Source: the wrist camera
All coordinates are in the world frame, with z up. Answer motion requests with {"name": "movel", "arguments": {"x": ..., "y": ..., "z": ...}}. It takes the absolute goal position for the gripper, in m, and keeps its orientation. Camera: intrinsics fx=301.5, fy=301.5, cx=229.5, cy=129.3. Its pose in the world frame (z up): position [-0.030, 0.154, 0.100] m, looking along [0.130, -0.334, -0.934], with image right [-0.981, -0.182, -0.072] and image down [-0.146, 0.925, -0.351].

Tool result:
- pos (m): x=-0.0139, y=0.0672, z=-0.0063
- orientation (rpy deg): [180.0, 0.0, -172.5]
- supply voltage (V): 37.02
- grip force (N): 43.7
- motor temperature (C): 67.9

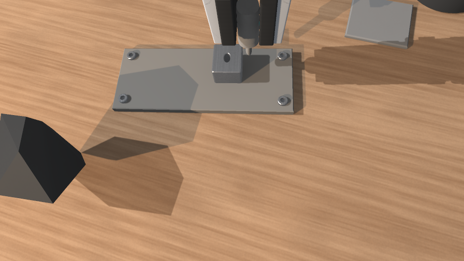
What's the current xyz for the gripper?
x=-0.0139, y=0.0672, z=-0.0063
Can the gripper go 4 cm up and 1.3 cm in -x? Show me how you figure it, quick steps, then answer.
Now at x=-0.0139, y=0.0672, z=-0.0063
Move by x=-0.0130, y=0.0000, z=0.0400
x: -0.0139 - 0.0130 = -0.0269
y: 0.0672 + 0.0000 = 0.0672
z: -0.0063 + 0.0400 = 0.0337
Answer: {"name": "movel", "arguments": {"x": -0.0269, "y": 0.0672, "z": 0.0337}}
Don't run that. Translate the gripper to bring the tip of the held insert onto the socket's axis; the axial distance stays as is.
{"name": "movel", "arguments": {"x": -0.0039, "y": 0.0721, "z": -0.0063}}
